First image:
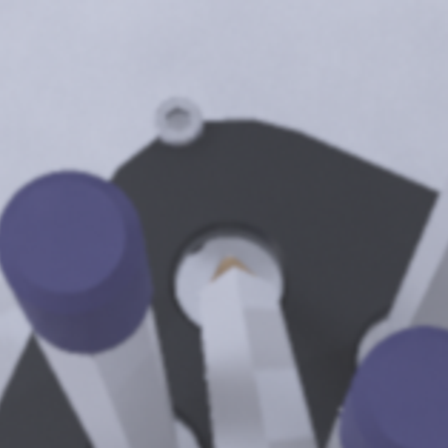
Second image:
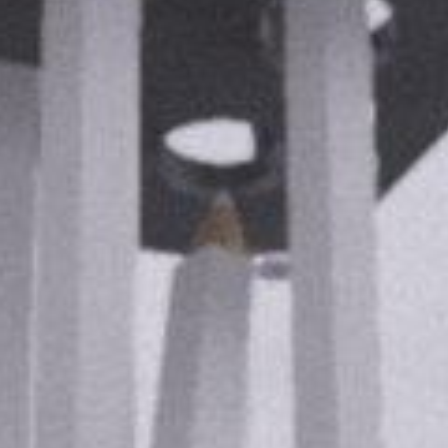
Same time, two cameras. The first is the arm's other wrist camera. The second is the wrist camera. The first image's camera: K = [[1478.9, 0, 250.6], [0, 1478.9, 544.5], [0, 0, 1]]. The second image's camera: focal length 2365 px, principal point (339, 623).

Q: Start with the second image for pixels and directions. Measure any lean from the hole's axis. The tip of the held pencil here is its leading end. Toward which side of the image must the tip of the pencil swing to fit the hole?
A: Left
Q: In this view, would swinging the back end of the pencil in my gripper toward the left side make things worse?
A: Yes
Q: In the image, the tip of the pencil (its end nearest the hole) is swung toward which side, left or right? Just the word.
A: right
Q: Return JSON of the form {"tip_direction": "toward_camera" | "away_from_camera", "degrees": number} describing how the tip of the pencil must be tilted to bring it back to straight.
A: {"tip_direction": "toward_camera", "degrees": 33}
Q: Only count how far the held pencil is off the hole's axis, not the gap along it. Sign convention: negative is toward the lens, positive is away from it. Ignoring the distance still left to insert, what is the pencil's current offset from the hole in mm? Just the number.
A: 2.0
